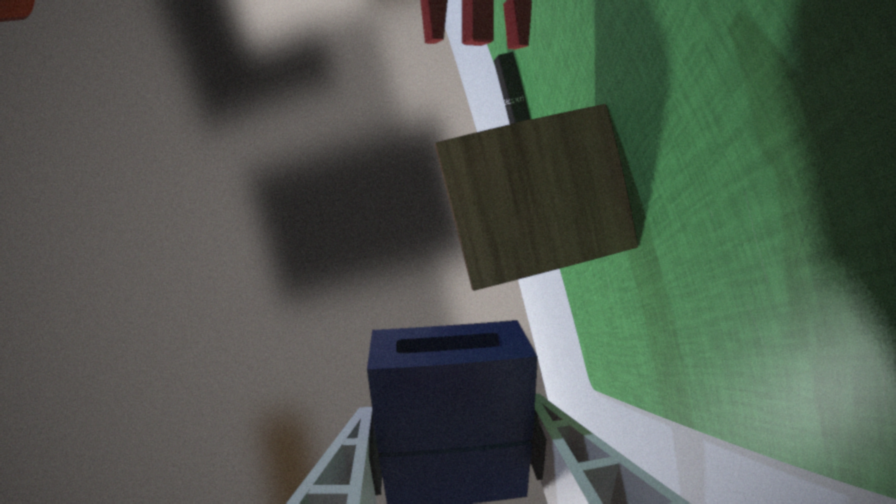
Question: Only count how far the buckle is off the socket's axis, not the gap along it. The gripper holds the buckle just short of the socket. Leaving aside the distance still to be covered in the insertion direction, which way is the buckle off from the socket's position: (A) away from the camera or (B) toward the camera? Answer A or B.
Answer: A

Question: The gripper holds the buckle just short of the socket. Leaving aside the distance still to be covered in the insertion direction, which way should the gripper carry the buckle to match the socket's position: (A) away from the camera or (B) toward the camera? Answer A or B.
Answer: B

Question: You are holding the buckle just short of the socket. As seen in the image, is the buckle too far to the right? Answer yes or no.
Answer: Yes

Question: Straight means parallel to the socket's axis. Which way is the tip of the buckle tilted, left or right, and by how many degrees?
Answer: Left, 1.7 degrees
